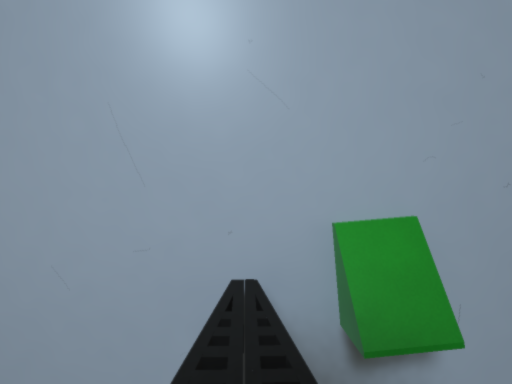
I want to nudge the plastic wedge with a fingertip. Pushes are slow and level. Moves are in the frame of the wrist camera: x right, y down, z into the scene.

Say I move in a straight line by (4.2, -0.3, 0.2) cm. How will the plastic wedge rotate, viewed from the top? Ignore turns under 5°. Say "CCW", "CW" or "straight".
straight
